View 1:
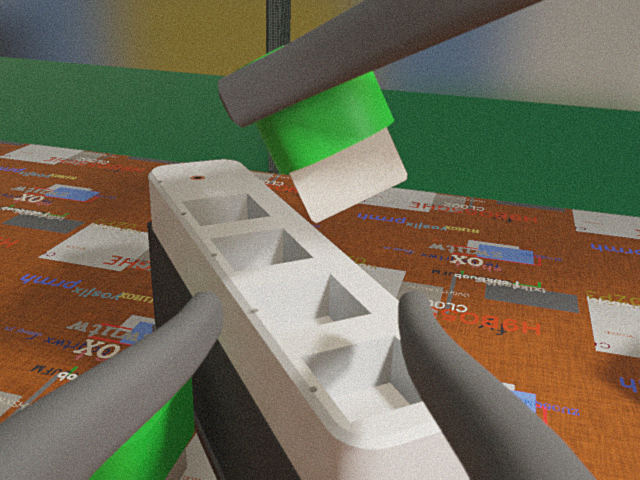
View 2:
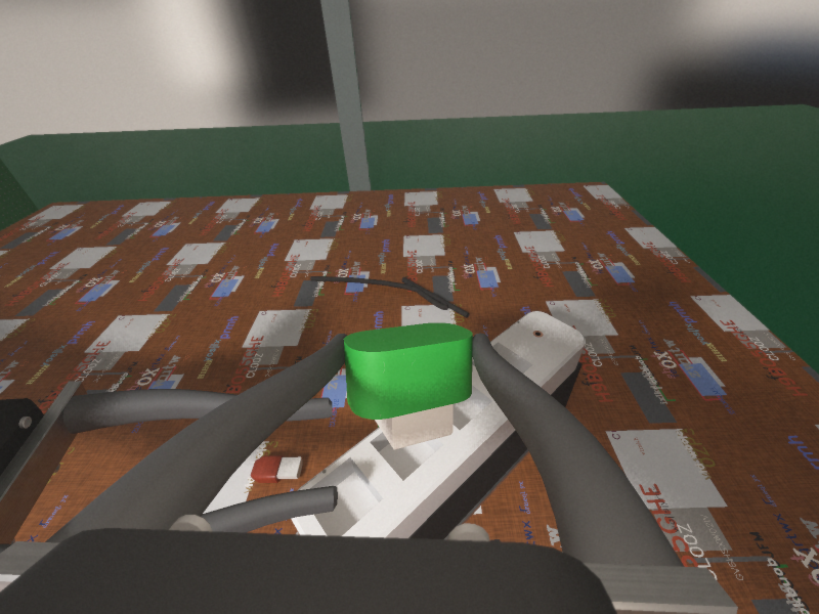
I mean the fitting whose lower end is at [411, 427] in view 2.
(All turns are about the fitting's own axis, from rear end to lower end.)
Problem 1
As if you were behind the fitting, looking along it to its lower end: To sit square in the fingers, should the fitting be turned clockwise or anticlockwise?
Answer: Clockwise
